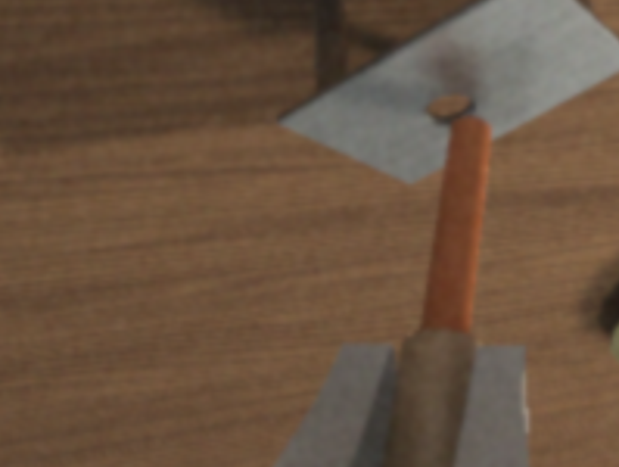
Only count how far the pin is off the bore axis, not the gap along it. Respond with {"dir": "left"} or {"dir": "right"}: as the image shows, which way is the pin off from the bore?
{"dir": "right"}
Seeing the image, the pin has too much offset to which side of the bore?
The right
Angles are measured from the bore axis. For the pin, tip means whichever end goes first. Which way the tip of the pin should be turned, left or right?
It should be turned to the left.
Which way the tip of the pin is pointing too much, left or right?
It points too much to the right.
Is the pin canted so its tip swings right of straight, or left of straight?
Right
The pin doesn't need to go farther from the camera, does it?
No, it doesn't.
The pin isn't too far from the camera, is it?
Yes, it is.
